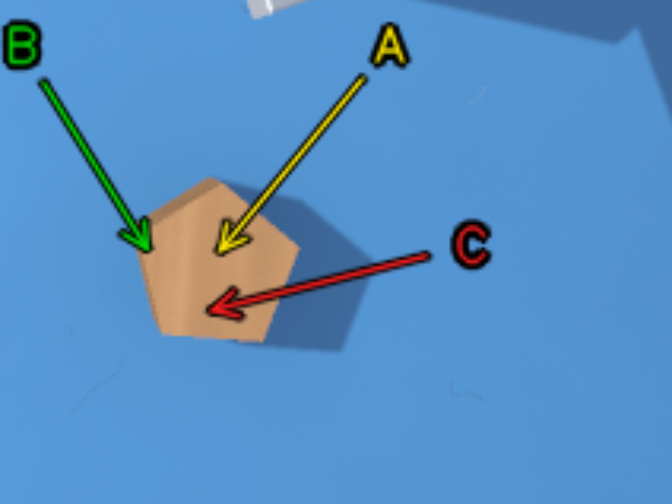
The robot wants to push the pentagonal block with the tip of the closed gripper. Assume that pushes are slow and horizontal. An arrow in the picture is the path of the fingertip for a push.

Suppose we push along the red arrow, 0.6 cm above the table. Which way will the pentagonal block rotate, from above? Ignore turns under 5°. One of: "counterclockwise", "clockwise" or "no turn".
clockwise

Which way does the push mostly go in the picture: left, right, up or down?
left
